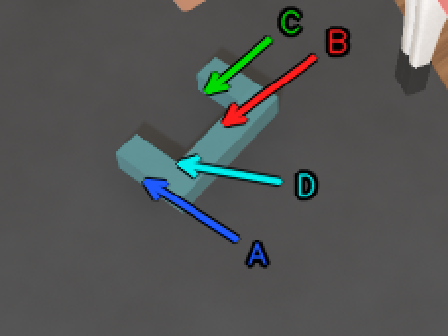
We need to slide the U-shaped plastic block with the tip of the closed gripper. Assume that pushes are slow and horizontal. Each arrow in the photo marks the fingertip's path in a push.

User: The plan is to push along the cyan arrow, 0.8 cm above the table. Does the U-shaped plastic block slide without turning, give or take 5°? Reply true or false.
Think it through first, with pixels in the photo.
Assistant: The push goes from (278, 181) to (180, 163).
In the photo, it goes mostly left.
The center of mass is at (206, 137).
The push's line passes below the center of mass.
Pushing left, below the center of mass, turns it clockwise.
Answer: false
